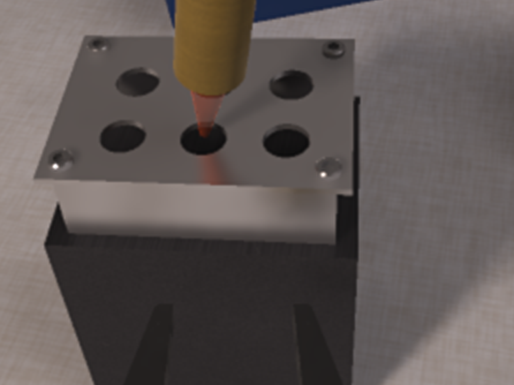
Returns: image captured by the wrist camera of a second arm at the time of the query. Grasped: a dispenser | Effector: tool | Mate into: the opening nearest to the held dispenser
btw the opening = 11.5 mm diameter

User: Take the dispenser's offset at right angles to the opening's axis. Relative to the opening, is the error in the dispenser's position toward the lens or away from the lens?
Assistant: Away from the lens

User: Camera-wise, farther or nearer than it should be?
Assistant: Farther

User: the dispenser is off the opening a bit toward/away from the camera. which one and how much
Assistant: away, 1.1 mm

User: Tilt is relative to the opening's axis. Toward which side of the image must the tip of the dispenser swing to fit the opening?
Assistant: Right

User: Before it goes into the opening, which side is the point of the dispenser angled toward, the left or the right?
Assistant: It's angled toward the left.

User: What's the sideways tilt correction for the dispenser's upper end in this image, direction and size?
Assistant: Left, 7.7°

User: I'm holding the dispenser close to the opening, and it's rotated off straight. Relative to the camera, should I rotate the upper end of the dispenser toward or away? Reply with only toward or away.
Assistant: away

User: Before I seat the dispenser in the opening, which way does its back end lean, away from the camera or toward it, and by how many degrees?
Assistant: Toward the camera, by 7.8 degrees.
